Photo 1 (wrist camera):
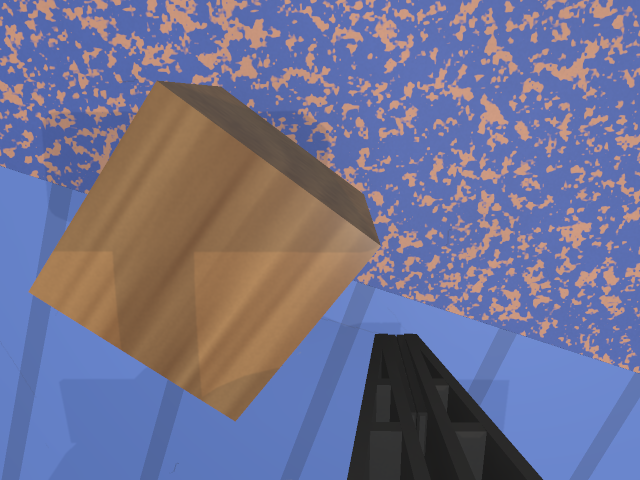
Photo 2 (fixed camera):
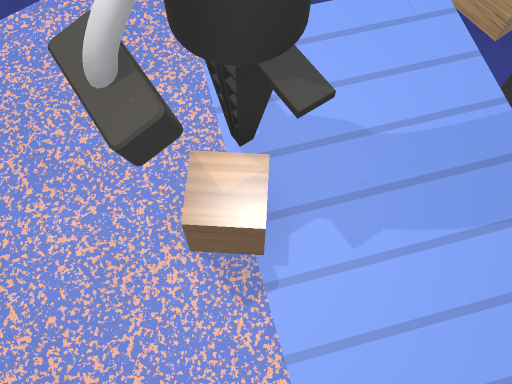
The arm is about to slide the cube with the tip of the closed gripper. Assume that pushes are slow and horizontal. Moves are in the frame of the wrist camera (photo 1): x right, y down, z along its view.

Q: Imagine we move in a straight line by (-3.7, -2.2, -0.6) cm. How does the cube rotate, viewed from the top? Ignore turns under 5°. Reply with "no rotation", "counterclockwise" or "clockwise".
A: clockwise

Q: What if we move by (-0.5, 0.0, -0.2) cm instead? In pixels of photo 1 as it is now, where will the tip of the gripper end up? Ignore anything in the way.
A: (380, 352)

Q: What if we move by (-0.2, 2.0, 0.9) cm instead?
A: (384, 408)
